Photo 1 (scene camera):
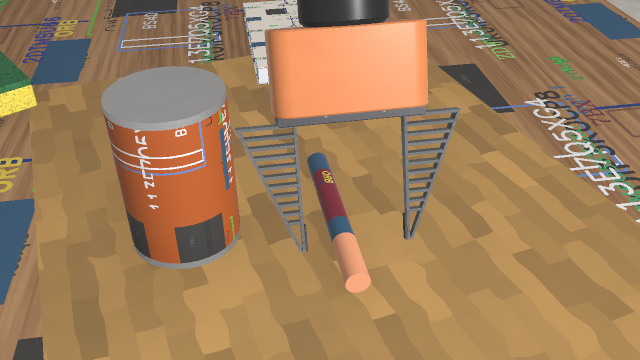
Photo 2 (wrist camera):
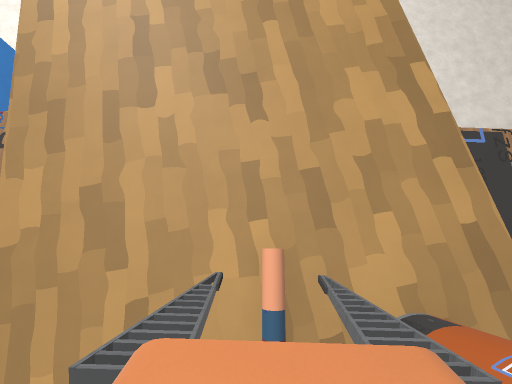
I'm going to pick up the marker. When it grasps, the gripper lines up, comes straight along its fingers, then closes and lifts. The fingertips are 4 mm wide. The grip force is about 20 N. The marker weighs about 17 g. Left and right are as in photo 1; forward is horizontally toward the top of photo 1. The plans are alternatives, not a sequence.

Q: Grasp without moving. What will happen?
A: The fingers miss it, and close on air.

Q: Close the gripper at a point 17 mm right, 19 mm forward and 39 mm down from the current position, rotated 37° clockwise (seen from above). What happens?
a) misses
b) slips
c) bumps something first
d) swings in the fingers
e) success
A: c

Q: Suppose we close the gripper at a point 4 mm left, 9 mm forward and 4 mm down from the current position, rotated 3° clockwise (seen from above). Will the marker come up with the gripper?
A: No

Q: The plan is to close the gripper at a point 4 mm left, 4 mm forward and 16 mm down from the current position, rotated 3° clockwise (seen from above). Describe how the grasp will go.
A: It's held firmly, and lifts cleanly.

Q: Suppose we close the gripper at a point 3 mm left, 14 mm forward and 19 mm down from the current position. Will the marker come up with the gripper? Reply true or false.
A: true

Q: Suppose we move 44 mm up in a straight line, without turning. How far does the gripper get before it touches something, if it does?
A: All the way
